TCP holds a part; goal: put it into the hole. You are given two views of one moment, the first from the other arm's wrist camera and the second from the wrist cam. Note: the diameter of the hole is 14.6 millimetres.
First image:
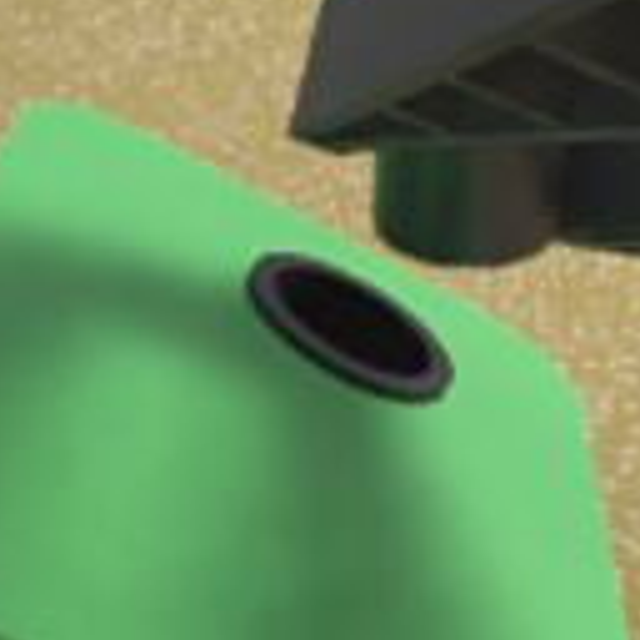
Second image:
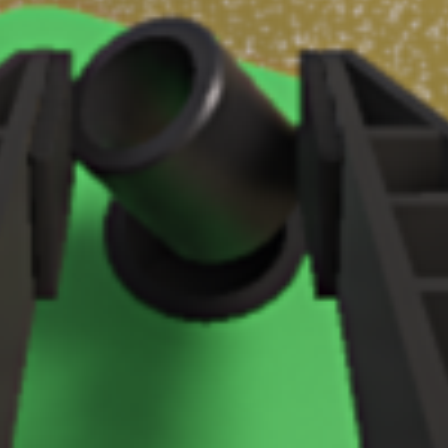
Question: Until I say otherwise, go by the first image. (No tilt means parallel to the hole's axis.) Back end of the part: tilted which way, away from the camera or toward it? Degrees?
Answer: Toward the camera, 16.2°
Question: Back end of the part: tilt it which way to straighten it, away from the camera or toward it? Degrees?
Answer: Away from the camera, 16.2°
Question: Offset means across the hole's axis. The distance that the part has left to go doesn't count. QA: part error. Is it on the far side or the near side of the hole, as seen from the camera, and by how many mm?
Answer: Near side, 1.8 mm
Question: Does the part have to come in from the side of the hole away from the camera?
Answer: No
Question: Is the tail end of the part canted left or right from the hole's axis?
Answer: Left
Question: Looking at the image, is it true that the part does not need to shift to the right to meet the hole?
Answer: Yes
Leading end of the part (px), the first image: [465, 220]
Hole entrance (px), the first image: [354, 320]
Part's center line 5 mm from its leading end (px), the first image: [467, 162]
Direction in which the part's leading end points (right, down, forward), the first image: [0.01, 0.86, 0.51]
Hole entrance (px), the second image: [206, 226]
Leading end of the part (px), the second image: [230, 183]
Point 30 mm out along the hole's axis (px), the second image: [209, 19]
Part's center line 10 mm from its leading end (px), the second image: [168, 122]
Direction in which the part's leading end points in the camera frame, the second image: [0.48, 0.60, 0.64]
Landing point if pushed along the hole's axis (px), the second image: [227, 257]
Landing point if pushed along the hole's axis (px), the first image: [385, 349]
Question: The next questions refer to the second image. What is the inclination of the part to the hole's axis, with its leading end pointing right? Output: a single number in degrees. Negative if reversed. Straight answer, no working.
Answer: 29.9
